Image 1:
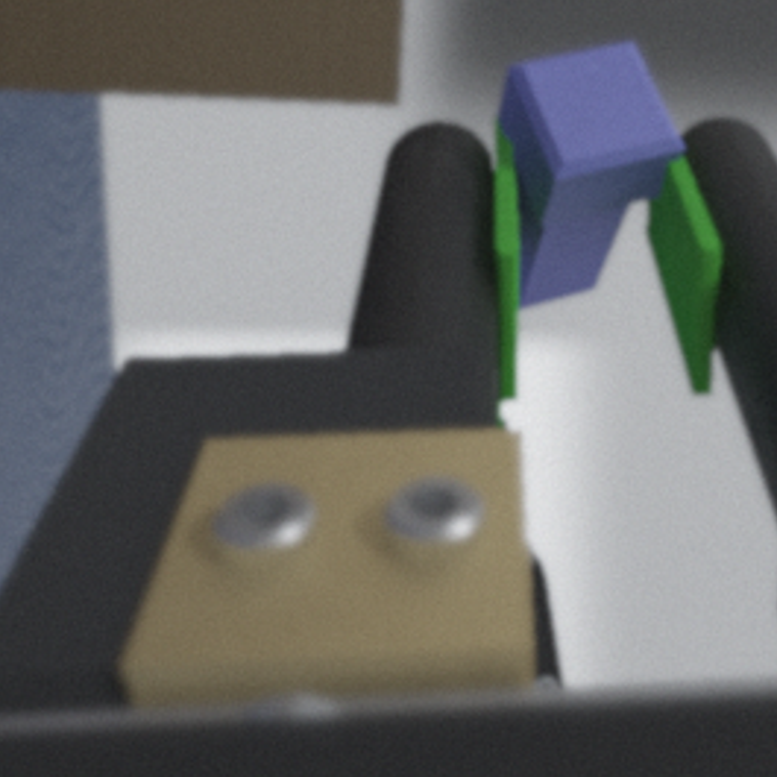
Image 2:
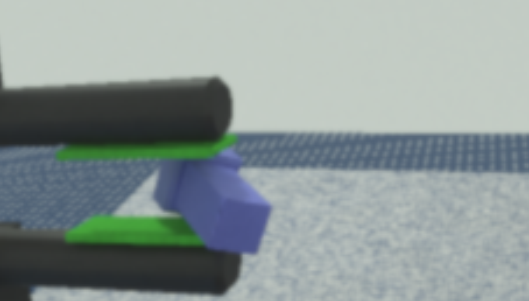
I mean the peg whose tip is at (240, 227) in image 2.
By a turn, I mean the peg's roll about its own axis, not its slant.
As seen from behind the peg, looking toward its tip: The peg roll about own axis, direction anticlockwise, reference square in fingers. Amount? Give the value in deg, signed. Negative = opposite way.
18

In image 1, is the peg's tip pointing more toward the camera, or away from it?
Away

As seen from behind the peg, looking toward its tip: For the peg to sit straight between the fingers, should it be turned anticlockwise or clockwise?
Clockwise

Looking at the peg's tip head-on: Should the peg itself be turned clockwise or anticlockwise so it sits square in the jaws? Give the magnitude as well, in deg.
Anticlockwise, 18 deg

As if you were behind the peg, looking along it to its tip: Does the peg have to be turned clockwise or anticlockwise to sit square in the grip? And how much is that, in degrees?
Clockwise, 18 deg
